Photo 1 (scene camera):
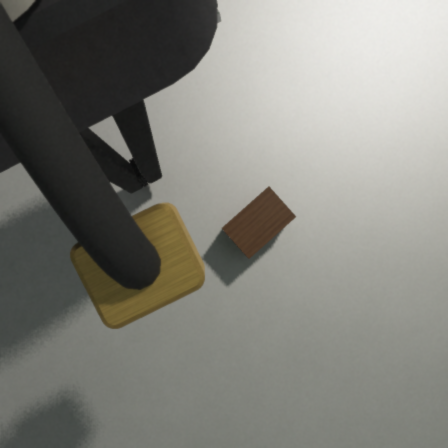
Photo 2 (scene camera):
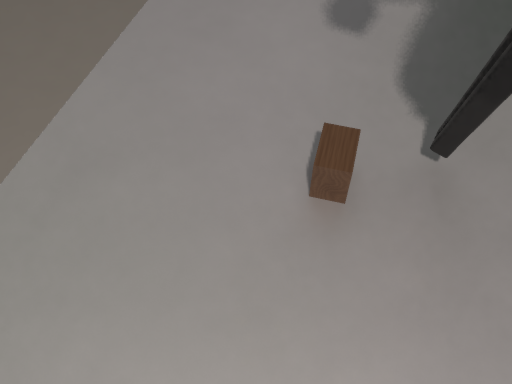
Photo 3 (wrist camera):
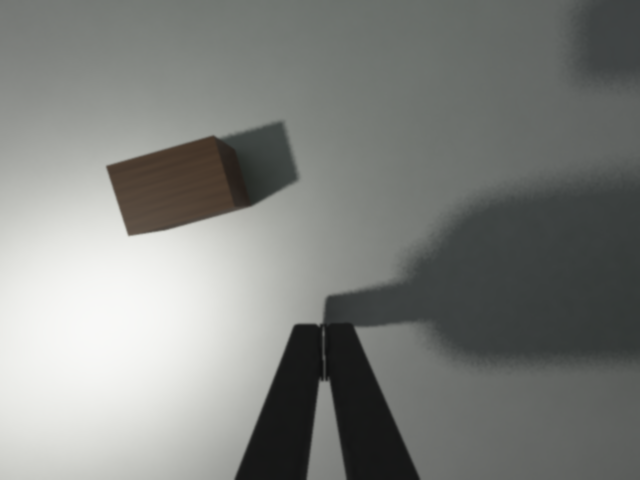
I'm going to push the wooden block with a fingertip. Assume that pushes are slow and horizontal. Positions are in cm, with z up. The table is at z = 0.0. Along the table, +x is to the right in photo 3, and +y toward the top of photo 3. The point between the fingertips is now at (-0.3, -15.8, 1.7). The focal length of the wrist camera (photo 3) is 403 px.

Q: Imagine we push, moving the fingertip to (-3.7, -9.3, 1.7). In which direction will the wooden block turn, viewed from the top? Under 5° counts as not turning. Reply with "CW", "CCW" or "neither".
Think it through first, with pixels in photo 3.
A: The push goes from (323, 339) to (218, 143).
In photo 3, it goes mostly up.
The center of mass is at (186, 188).
The push's line passes right of the center of mass.
Pushing up, right of the center of mass, turns it counterclockwise.
Answer: CCW
